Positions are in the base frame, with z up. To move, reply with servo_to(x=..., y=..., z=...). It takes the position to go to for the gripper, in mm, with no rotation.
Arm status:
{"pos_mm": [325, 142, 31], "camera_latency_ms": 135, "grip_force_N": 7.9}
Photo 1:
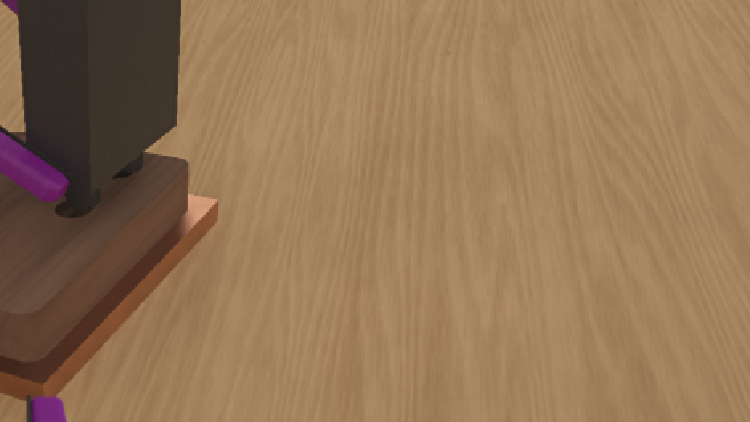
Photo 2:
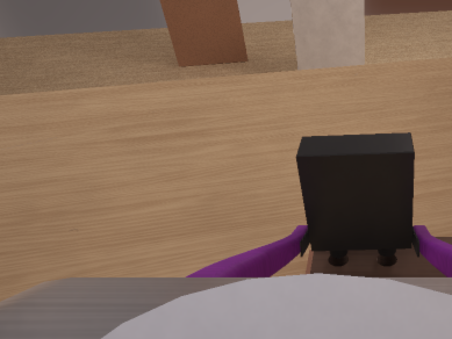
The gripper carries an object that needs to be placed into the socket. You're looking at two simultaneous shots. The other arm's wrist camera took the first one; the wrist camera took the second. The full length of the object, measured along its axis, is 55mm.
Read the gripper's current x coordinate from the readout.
325 mm

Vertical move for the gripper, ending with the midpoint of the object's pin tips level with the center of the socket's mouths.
servo_to(x=325, y=142, z=29)
